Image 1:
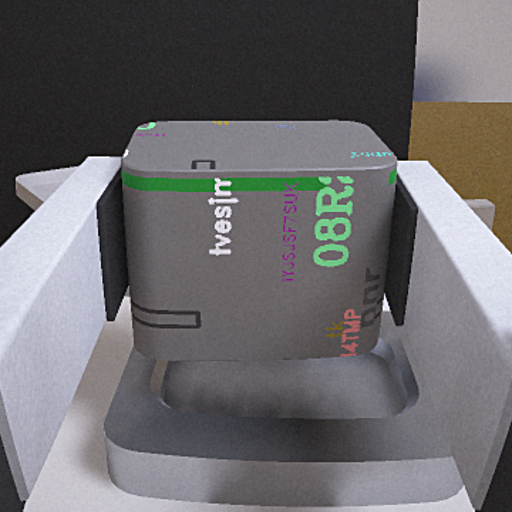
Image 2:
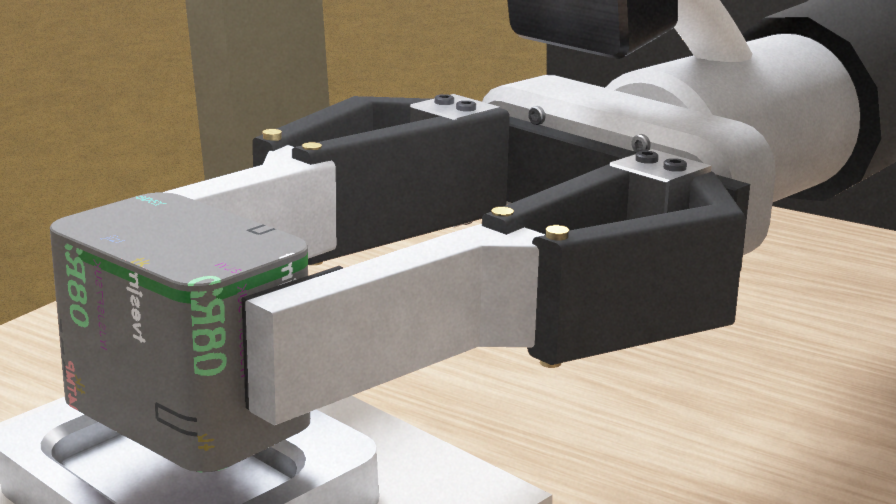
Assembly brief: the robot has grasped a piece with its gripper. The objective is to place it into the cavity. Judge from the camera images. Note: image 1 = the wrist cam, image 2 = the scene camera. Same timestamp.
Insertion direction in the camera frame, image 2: [0.04, 0.92, 0.39]
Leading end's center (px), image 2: [186, 410]
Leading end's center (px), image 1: [254, 317]
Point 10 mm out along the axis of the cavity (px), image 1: [287, 324]
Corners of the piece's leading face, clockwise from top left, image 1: [146, 280], [352, 277], [384, 354], [130, 360]

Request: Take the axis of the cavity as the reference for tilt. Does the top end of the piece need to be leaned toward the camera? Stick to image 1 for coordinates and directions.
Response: No

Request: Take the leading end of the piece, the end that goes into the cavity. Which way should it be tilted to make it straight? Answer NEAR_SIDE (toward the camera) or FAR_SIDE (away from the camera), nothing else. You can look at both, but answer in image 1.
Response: NEAR_SIDE
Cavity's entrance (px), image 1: [285, 363]

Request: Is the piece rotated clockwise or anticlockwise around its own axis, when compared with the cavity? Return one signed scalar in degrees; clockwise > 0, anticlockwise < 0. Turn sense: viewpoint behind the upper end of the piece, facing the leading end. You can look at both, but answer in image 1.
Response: -5

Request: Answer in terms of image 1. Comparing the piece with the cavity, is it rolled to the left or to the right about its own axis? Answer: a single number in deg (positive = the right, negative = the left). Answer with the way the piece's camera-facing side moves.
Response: 5
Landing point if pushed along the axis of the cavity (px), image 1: [252, 363]
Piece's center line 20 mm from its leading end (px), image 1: [256, 231]
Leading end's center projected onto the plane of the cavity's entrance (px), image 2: [192, 461]
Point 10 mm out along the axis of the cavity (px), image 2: [165, 408]
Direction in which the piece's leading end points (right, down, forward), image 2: [-0.02, 0.93, 0.36]

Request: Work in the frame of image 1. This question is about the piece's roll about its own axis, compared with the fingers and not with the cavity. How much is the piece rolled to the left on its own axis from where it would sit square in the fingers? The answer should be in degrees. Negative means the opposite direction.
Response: -4
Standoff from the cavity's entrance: 12 mm

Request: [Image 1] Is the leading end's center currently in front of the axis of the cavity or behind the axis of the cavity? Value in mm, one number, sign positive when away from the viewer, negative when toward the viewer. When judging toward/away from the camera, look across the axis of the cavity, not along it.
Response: -1

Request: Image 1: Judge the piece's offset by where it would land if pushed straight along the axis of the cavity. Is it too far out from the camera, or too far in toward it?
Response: Too far in toward the camera, 1 mm.
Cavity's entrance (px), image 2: [171, 450]

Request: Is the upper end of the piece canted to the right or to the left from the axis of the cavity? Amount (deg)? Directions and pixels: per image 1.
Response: Left, 1 deg
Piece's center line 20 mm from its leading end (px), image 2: [181, 320]
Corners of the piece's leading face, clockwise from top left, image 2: [52, 398], [172, 351], [323, 422], [203, 480]
